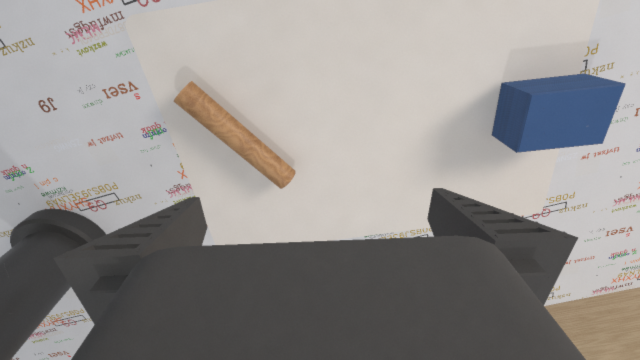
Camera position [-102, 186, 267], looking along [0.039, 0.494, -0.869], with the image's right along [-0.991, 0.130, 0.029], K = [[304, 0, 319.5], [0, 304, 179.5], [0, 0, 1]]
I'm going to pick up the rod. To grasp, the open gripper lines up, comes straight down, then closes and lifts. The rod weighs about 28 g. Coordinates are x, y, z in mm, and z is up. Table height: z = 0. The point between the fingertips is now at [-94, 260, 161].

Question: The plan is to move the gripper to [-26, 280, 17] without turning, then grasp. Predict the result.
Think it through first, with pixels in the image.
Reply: Open fingertips: [184, 144] and [294, 140]
Their height above the table: 17 mm
Way in: clear.
The fingers overlap it by 6 mm from their tips.
They meet a corner or a slope.
That's too steep for friction to hold.
Answer: It slips out of the fingers as they lift.
